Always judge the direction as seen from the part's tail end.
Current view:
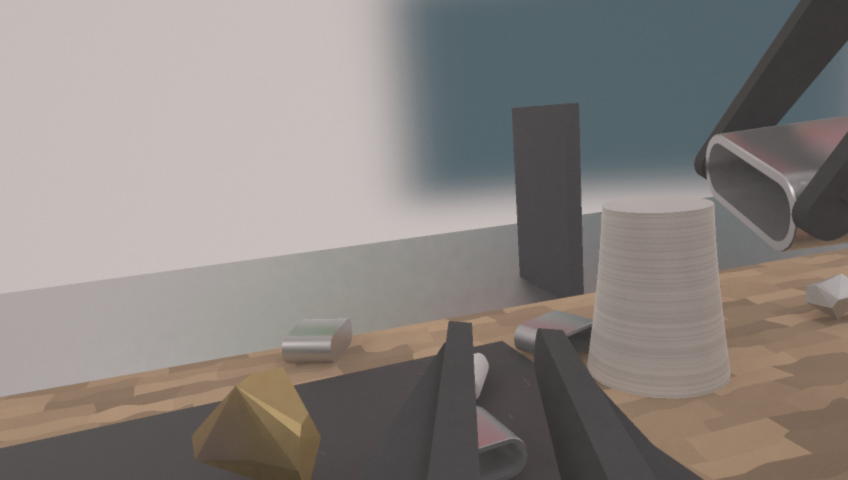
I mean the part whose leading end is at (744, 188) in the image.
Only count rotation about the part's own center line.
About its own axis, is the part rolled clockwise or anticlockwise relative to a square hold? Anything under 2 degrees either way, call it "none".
Anticlockwise
